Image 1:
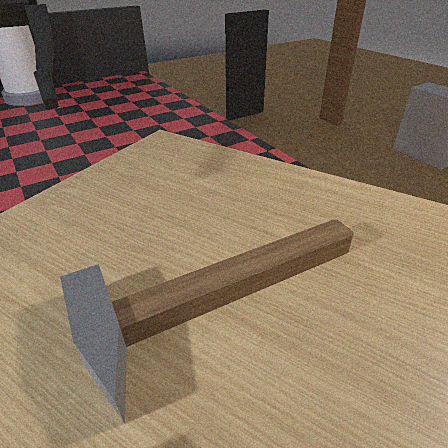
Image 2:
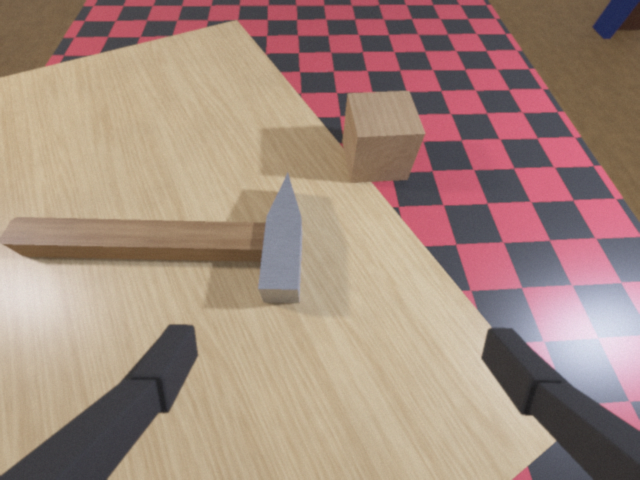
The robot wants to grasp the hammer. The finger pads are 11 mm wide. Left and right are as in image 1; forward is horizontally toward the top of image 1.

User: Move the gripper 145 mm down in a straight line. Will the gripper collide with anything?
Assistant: Yes.
